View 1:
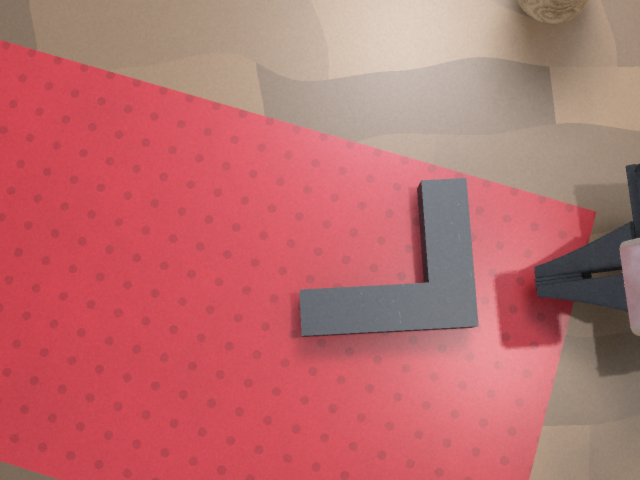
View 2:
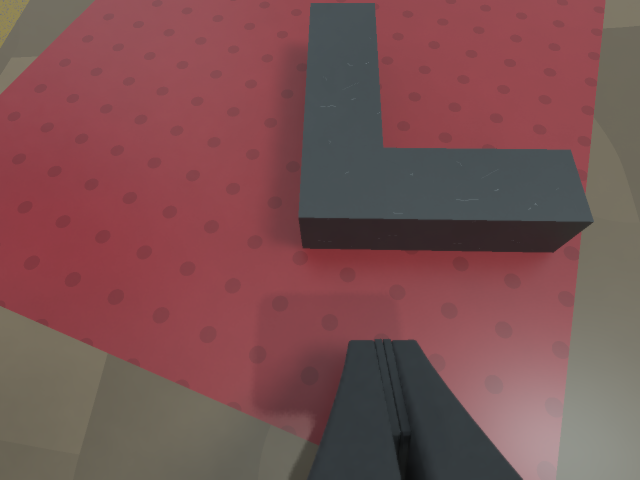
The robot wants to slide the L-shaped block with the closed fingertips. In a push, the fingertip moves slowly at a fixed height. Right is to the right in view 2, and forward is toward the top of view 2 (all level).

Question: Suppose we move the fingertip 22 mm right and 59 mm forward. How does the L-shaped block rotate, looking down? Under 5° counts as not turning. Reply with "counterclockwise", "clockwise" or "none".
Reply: counterclockwise
